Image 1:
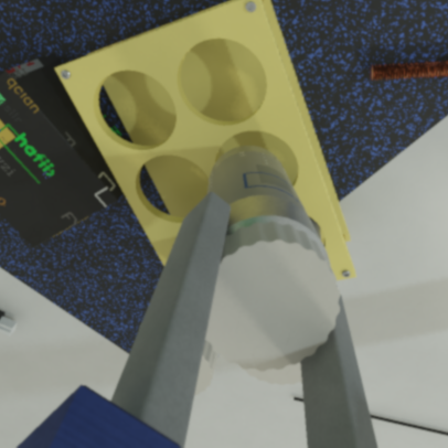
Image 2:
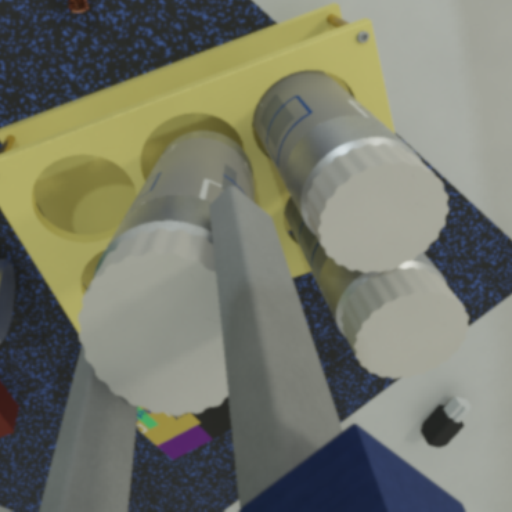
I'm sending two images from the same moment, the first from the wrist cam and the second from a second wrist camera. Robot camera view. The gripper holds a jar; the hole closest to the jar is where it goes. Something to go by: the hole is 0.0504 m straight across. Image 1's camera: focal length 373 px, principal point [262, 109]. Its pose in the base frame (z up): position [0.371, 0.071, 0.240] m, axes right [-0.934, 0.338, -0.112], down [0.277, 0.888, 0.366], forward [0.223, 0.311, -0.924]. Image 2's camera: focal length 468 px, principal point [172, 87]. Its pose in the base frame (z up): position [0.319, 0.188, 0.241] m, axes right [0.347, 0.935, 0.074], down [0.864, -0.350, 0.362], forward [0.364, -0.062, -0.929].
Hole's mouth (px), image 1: [256, 168]
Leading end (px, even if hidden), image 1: [247, 181]
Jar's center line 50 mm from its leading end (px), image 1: [254, 219]
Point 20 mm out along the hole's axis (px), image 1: [251, 187]
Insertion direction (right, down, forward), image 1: [0.11, -0.37, 0.92]
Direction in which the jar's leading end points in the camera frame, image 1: [-0.10, -0.15, 0.98]
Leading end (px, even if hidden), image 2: [204, 176]
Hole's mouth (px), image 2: [193, 160]
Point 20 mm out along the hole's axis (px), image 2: [198, 184]
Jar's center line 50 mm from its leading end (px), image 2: [192, 224]
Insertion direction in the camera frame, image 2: [-0.07, -0.36, 0.93]
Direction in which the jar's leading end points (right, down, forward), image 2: [0.16, -0.16, 0.97]
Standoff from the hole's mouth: 7 mm
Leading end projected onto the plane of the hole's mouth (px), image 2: [202, 168]
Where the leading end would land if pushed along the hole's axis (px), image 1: [249, 175]
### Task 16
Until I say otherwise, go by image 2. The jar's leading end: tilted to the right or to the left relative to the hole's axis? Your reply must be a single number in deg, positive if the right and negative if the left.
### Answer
+10
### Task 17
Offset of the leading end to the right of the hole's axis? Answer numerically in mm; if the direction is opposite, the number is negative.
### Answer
+4
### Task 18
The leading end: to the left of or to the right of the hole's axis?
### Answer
Right
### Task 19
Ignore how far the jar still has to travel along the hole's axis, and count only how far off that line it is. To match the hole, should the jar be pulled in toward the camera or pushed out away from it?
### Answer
Pulled in
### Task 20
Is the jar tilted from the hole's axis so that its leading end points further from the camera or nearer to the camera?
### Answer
Further
